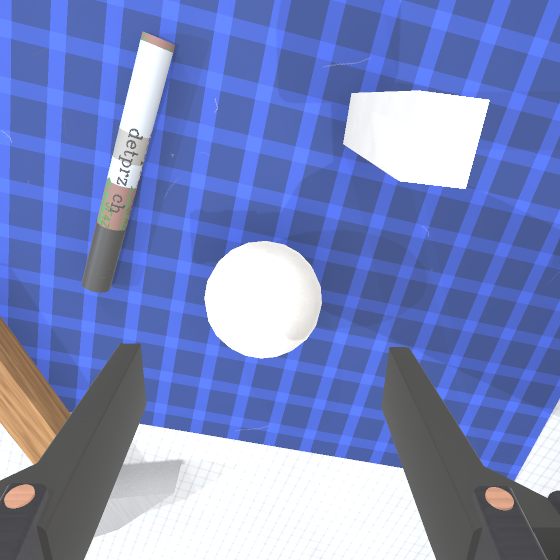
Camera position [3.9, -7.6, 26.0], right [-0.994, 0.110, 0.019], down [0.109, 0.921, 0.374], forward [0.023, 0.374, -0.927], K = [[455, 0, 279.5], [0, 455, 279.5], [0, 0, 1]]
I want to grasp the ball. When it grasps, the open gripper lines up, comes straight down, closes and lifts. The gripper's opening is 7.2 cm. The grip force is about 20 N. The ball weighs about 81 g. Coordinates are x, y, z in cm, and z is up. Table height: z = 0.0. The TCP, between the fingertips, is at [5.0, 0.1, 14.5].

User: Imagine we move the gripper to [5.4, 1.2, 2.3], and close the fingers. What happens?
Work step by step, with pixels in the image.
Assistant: Open fingertips: [197, 267] and [327, 269]
Their height above the table: 2.3 cm
Way in: clear.
The fingers overlap it by 4.1 cm from their tips.
Width at the pads: 6.2 cm
Once gripped, the pads press on it about 10° from head-on.
Weight: about 81 g
Center of mass: [263, 299], 1.5 cm horizontally from the middle of where it's gripped
The pads can hold that.
Answer: It's held firmly, and lifts cleanly.

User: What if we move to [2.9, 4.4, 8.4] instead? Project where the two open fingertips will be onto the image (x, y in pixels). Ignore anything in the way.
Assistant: [245, 375] and [403, 376]

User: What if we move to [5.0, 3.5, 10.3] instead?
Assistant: [188, 388] and [363, 390]

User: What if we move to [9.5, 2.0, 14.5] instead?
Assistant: [15, 441] and [245, 443]

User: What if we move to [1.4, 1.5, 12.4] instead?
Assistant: [268, 365] and [472, 368]

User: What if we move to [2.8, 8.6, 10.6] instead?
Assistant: [257, 482] and [418, 483]

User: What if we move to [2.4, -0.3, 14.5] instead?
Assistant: [228, 354] and [472, 357]
